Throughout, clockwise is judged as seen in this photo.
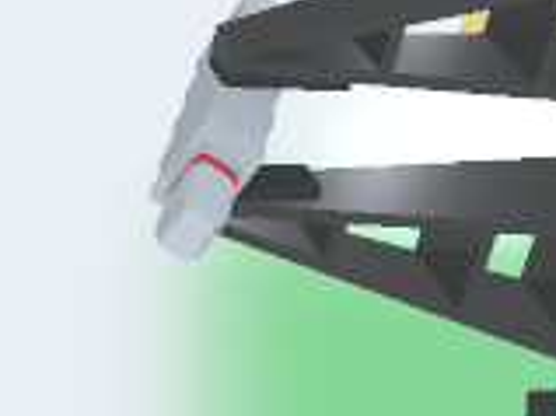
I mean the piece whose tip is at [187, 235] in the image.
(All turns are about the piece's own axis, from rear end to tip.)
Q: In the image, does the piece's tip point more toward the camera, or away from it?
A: Toward

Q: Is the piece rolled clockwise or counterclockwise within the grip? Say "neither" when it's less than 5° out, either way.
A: Clockwise

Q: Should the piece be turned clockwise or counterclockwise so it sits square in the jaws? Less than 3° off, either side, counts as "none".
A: Counterclockwise
